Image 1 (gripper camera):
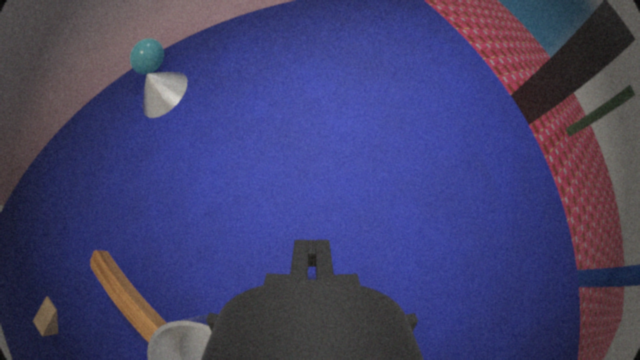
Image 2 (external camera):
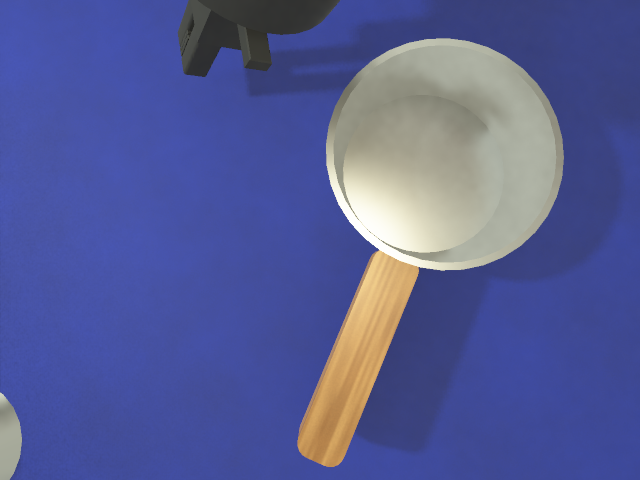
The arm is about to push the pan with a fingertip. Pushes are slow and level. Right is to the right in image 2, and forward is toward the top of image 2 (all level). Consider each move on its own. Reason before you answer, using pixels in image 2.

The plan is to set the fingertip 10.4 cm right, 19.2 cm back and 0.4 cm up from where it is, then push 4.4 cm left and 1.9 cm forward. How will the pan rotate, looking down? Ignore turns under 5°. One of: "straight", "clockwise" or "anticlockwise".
Center of mass: (423, 181)
Path: (398, 438) to (305, 397)
Looking along the push, its line passes 12.3 cm left of the center of mass.
Pushing on the left turns it clockwise.
Answer: clockwise

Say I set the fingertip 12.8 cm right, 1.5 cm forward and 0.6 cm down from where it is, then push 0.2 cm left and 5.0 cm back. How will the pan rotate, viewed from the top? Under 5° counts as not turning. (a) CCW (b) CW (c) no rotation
Center of mass: (423, 181)
Path: (432, 34) to (431, 123)
Looking along the push, its line passes 0.3 cm left of the center of mass.
That leaves almost no lever to turn it.
Answer: c
